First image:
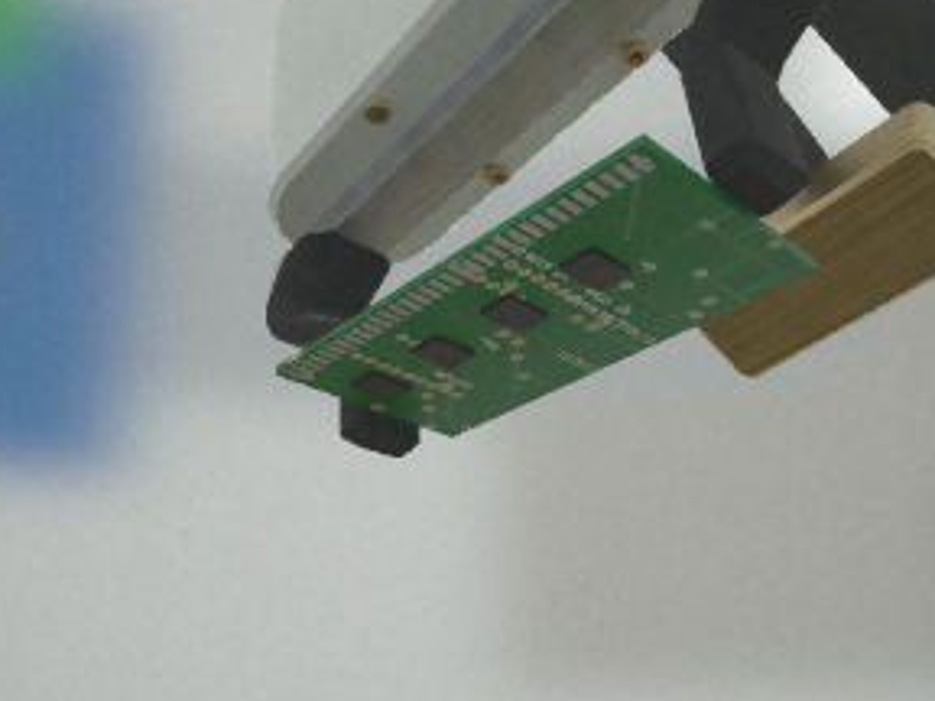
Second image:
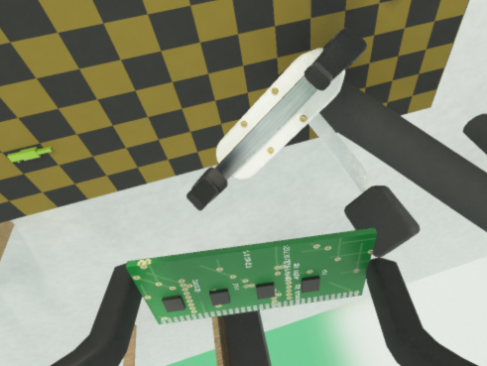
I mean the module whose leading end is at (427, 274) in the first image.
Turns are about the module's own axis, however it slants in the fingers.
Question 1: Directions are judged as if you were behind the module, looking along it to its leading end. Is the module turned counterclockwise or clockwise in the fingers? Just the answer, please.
Counterclockwise
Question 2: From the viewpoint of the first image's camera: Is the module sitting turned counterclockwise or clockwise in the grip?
Clockwise
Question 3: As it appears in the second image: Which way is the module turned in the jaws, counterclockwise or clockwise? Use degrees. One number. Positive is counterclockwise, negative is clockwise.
5
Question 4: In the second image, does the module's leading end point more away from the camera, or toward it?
Away
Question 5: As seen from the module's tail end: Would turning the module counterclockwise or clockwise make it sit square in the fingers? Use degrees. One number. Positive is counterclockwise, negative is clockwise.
-5
